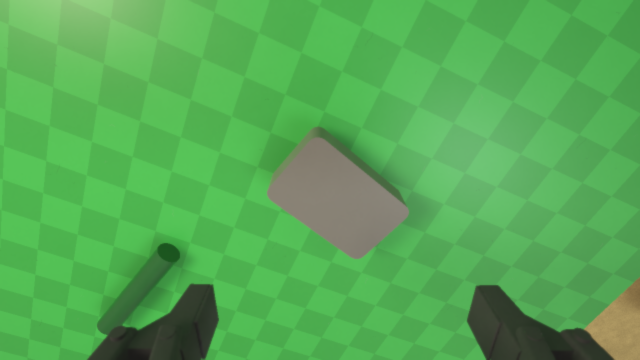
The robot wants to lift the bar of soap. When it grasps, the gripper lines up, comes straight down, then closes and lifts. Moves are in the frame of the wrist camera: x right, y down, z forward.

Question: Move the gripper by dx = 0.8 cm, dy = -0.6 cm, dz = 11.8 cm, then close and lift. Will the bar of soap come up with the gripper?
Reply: No.
